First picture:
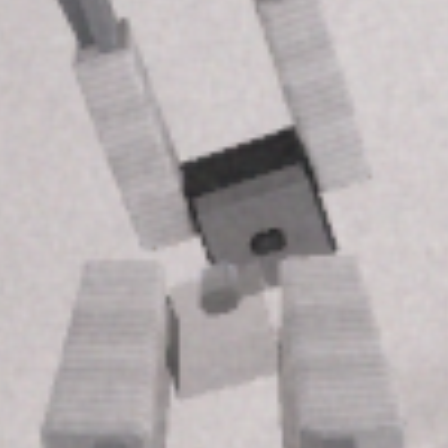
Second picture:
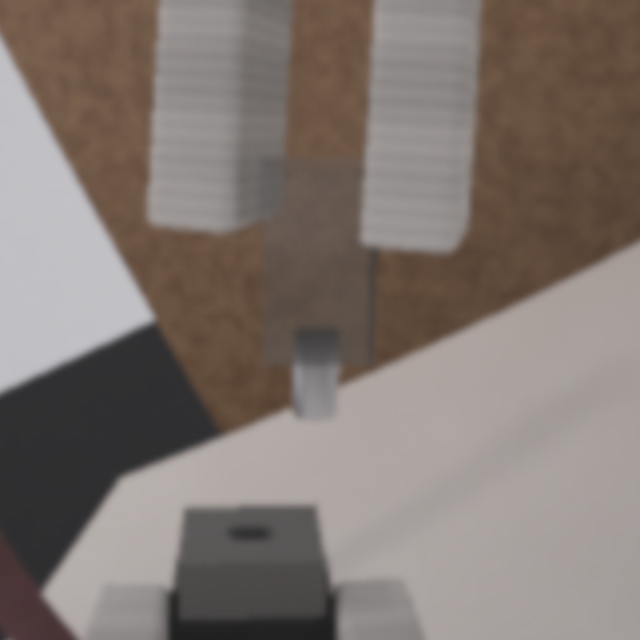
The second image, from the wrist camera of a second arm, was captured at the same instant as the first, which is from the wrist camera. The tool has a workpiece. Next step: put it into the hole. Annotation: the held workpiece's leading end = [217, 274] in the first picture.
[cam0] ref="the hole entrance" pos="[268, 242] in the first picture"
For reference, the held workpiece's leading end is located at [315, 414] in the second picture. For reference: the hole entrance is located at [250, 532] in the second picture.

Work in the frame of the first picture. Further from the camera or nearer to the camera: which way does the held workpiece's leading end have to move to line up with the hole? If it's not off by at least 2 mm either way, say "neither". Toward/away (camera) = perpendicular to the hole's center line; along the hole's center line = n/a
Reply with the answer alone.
further
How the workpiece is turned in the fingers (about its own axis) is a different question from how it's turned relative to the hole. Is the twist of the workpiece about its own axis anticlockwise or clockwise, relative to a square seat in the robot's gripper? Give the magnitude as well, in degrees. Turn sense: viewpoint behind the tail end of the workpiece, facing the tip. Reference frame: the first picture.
Hard to tell from this view: somewhere between 1° anticlockwise and 37° anticlockwise. A closer look or another angle would help.
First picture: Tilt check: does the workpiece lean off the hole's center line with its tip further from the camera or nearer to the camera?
further
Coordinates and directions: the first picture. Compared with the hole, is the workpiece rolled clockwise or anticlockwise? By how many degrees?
Can't tell exactly from this view: probably between 8° clockwise and 28° anticlockwise. I'd look again from closer, or from another side.
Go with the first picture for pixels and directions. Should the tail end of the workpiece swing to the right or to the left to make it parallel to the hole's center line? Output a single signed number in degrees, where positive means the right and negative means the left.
1
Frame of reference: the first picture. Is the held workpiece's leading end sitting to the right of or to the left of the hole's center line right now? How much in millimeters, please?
8 mm left
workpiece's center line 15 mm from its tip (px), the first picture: [220, 316]
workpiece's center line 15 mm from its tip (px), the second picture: [317, 291]
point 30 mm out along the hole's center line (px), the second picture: [246, 307]
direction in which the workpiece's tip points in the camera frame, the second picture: [0.01, 0.99, 0.14]
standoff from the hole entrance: 18 mm
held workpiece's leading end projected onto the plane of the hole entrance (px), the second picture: [314, 551]
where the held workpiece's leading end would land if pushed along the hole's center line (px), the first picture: [209, 227]
